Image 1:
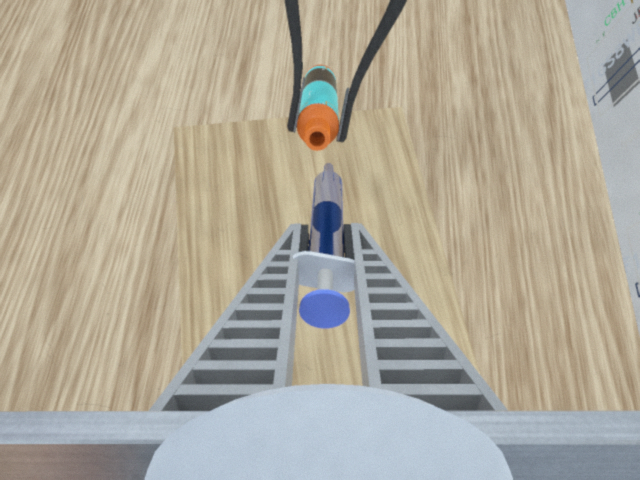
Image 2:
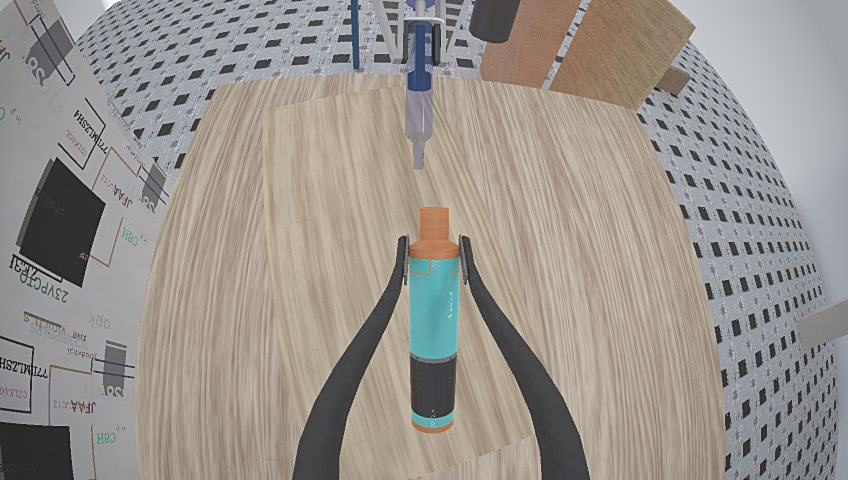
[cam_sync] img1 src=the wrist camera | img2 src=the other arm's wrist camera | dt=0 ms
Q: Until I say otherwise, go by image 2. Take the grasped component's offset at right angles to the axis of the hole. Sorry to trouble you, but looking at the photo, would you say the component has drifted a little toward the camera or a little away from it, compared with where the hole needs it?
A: away
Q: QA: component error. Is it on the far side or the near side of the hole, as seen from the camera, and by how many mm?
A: Far side, 5.0 mm
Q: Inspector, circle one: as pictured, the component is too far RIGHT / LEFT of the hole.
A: Left
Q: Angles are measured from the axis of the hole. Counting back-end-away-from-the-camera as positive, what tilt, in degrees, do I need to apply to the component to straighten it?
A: -2 degrees
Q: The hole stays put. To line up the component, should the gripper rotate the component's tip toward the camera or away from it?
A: Rotate the tip 2° away from the camera.
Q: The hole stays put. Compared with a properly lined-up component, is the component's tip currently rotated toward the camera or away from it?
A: The tip is rotated 2° toward the camera.
